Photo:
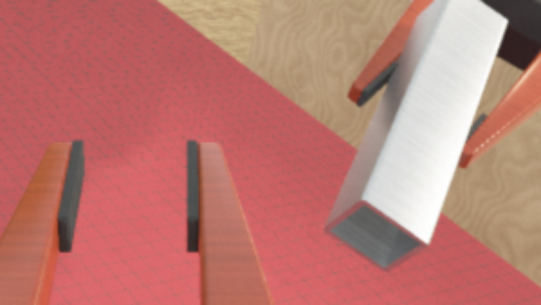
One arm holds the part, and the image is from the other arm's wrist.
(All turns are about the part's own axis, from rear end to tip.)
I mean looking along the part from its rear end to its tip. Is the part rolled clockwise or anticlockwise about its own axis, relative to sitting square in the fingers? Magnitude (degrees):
19° anticlockwise
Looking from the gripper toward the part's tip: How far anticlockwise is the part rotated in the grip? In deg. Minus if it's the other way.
+19
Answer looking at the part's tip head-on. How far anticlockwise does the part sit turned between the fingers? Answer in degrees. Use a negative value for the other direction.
-19
